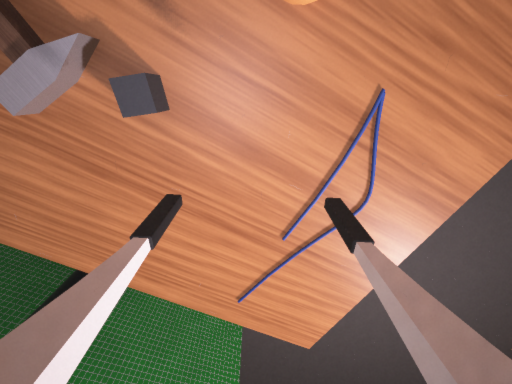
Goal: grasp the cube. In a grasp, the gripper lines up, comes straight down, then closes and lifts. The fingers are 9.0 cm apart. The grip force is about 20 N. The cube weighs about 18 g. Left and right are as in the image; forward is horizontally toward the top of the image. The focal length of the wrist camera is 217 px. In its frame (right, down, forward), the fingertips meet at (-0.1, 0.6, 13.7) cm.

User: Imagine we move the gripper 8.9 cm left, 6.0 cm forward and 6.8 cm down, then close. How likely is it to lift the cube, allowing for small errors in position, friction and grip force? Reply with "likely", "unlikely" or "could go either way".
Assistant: likely

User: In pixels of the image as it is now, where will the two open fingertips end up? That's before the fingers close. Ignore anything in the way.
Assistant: (87, 93) and (199, 96)

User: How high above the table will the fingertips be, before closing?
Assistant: 1.2 cm

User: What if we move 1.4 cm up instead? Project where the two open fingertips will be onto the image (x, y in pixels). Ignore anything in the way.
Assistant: (174, 210) and (331, 214)
